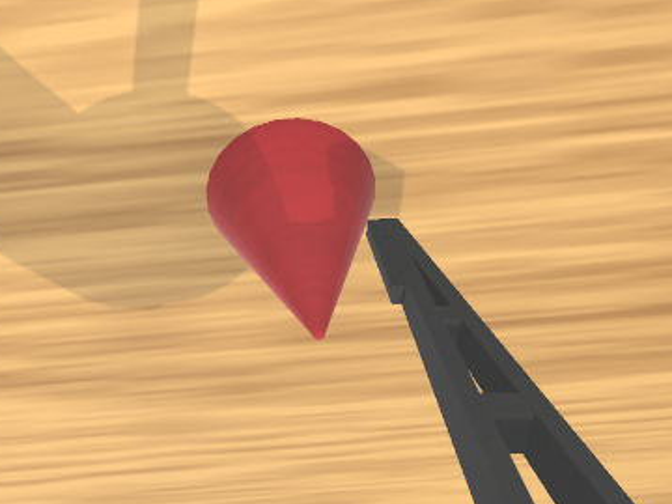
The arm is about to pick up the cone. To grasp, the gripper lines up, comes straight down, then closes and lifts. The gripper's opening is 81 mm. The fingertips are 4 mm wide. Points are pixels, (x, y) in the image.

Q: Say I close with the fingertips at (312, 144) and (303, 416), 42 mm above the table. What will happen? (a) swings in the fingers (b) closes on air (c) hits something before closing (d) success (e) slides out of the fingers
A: d
